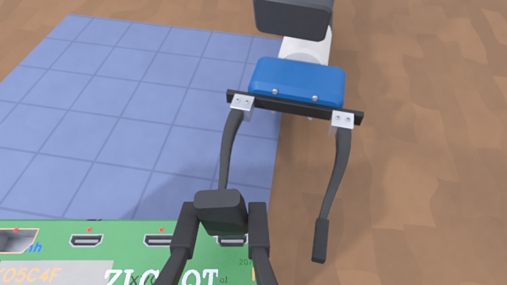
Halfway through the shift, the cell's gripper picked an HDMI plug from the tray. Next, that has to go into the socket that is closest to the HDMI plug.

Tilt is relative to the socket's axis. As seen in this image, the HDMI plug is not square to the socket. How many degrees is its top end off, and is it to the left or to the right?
7 degrees, to the left
